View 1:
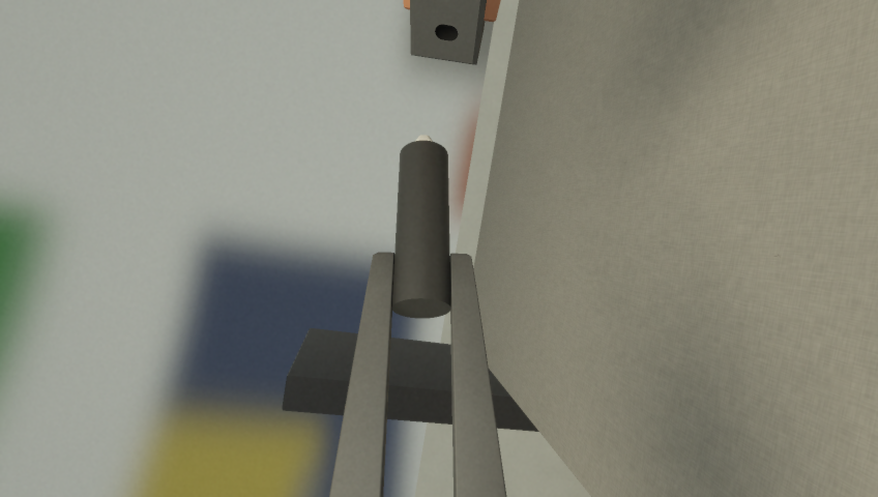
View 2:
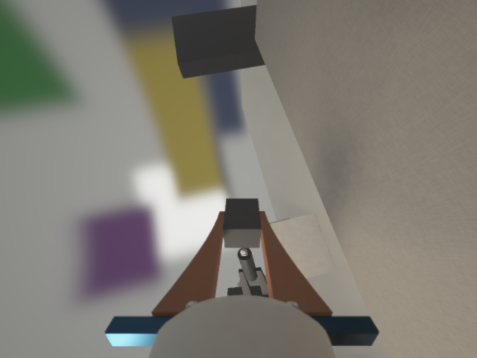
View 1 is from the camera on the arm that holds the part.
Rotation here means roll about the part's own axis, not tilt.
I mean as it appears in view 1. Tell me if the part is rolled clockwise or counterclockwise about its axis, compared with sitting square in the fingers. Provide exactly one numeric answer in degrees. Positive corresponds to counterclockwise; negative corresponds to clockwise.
0
